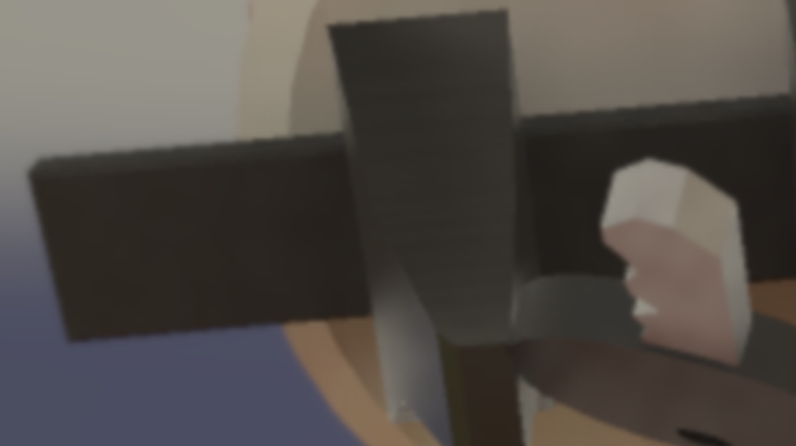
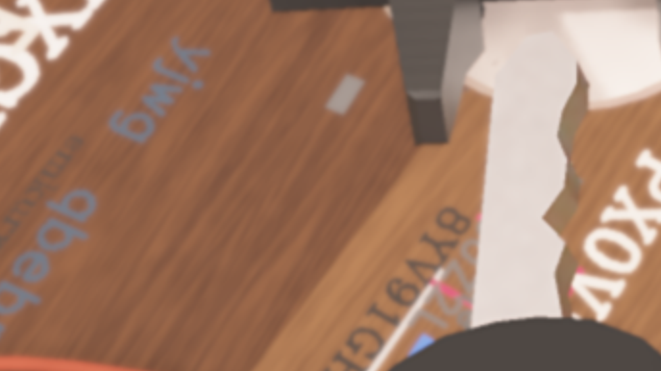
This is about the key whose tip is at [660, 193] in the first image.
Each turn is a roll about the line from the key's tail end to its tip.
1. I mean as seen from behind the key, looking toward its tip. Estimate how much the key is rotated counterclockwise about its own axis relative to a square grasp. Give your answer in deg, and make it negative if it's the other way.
+20
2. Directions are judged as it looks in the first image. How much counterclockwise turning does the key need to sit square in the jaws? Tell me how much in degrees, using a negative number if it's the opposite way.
+20
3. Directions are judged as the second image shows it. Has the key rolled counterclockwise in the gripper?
yes
